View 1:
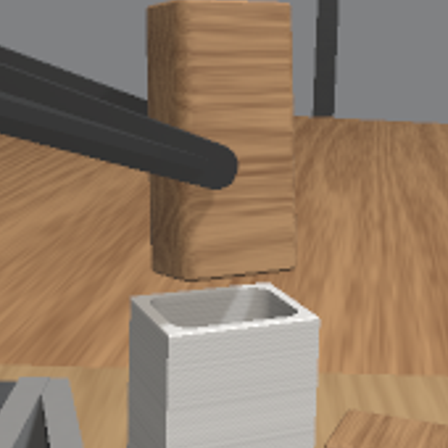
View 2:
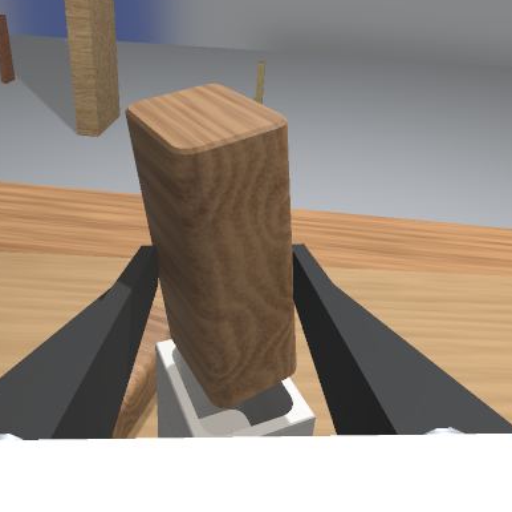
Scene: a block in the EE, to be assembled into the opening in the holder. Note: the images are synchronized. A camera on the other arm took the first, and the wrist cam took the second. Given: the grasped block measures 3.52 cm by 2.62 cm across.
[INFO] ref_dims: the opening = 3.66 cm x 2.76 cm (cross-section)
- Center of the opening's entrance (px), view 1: (223,306)
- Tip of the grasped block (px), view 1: (224,270)
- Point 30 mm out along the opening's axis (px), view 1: (226,200)
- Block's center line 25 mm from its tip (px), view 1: (222,179)
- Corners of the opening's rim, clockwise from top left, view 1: (144,298), (263,286), (304,314), (176,329)
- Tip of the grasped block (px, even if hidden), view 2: (230,350)
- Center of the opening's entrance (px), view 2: (229,376)
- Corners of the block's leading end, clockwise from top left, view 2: (170,332), (239,301), (299,370), (220,412)
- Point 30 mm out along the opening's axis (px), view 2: (234,295)
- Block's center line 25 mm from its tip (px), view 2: (222,283)
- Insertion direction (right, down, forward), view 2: [-0.04, 0.90, 0.44]
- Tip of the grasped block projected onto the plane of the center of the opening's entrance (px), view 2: (229,376)
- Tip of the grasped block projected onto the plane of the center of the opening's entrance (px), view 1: (223,306)
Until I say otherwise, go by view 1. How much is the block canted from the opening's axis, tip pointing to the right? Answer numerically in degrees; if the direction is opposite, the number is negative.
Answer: 3
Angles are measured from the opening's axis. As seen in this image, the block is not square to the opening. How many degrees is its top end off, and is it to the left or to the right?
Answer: 3 degrees, to the left
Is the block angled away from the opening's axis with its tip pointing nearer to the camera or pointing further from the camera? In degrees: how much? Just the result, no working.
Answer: 8° nearer
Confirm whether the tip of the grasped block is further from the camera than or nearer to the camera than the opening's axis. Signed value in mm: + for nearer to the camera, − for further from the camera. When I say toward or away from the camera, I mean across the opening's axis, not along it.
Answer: 0.0
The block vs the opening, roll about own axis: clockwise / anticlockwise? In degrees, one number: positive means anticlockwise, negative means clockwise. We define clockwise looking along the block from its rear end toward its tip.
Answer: 6
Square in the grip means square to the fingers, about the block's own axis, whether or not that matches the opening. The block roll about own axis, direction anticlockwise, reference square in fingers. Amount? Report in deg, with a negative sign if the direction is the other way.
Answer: 28
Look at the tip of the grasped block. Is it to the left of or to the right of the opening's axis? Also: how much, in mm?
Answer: 0.1 mm left
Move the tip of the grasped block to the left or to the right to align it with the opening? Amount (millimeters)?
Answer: 0.1 mm right
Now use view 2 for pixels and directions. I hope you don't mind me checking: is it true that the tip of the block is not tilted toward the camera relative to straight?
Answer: Yes
